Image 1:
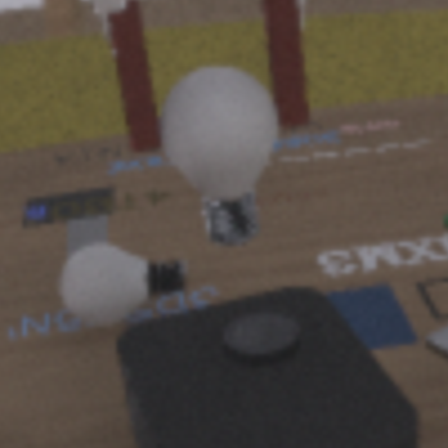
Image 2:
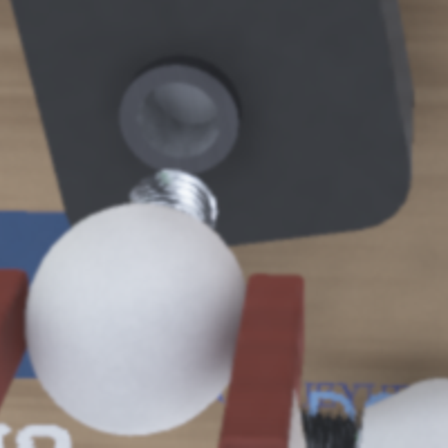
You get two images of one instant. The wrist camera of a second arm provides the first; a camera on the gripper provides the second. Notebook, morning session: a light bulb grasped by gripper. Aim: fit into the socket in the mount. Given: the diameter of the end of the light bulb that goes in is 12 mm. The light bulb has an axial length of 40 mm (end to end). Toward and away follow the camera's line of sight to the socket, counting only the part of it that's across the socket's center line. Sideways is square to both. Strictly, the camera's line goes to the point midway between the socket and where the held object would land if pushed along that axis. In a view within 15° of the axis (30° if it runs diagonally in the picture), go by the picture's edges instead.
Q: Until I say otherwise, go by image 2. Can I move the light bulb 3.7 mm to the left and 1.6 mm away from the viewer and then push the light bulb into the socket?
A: Not yet. Swing the light bulb's rear end 3° away from the viewer, pivoting on its leading end. Then make that move, and guide it straight in.
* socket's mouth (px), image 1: (261, 332)
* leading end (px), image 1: (233, 234)
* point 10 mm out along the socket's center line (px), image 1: (257, 296)
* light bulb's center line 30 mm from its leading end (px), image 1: (216, 112)
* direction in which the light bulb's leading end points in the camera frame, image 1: [0.08, 0.82, 0.56]
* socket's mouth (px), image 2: (178, 120)
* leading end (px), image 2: (172, 208)
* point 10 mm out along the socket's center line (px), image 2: (166, 150)
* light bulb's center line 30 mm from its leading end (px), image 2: (134, 331)
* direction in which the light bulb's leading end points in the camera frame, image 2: [0.02, -0.25, 0.97]
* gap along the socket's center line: 27.1 mm
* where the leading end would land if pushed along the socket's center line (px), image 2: (204, 120)
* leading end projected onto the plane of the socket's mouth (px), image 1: (244, 335)
